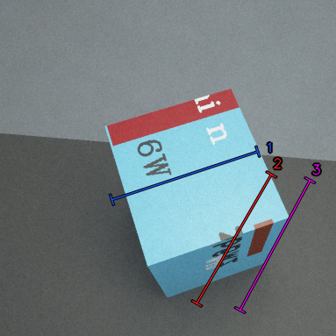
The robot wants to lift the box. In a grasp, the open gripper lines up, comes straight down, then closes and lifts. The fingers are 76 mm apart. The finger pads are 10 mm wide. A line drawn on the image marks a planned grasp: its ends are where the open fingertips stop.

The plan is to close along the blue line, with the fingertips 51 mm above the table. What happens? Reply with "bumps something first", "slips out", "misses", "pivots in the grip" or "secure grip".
secure grip
